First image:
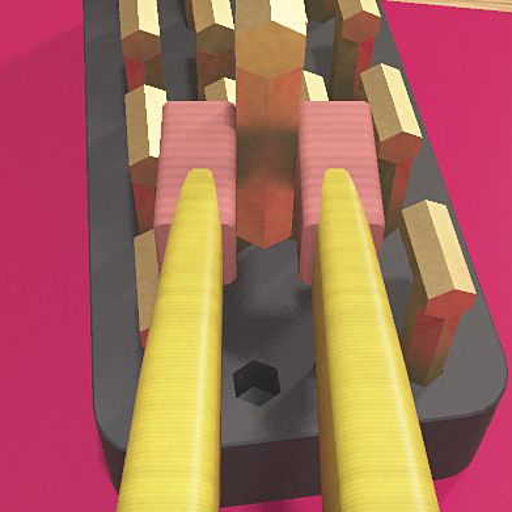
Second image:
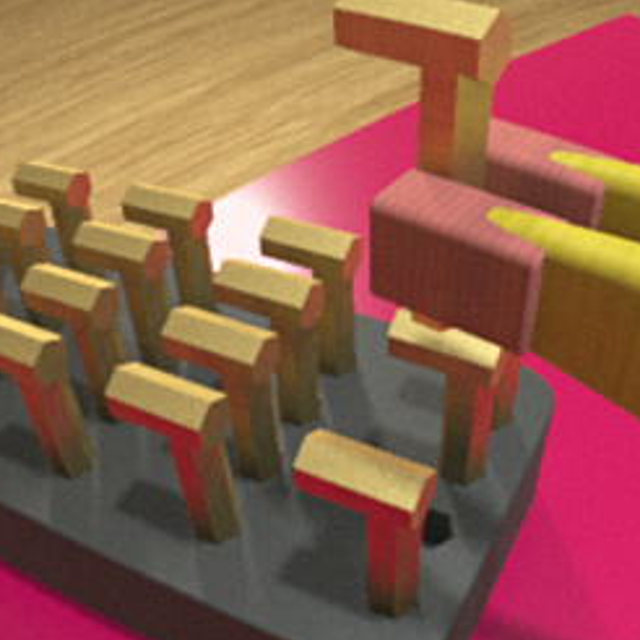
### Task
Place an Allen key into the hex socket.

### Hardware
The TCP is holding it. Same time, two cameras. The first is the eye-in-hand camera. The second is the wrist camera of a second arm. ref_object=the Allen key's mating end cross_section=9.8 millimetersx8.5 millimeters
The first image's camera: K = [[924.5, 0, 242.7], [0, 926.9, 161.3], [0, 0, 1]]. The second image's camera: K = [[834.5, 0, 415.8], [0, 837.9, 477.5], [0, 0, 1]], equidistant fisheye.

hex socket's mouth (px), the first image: [256, 382]
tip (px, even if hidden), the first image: [263, 225]
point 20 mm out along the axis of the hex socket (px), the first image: [257, 331]
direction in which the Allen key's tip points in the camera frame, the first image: [0.00, 0.65, 0.76]
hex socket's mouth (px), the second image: [428, 527]
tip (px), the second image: [440, 314]
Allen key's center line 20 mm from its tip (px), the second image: [448, 195]
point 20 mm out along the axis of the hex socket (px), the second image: [433, 458]
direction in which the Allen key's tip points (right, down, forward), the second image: [-0.03, 0.64, 0.77]
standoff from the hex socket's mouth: 50.5 mm
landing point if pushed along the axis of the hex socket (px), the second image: [425, 523]
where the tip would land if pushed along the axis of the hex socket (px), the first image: [259, 377]
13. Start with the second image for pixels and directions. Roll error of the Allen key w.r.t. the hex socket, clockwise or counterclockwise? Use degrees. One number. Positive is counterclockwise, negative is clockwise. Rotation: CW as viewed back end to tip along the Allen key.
-7
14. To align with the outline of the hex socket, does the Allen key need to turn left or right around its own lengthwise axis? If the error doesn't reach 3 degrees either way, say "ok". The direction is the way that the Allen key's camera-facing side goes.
right
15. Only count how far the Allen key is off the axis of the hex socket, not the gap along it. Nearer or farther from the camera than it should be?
farther
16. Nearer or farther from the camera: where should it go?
nearer
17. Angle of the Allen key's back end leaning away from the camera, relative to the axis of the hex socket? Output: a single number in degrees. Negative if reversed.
0
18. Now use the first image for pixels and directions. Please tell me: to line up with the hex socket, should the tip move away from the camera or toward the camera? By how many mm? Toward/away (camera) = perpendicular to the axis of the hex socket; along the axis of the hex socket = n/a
1.1 mm toward
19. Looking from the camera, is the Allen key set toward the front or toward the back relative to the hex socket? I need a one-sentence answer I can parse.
It is set toward the back.
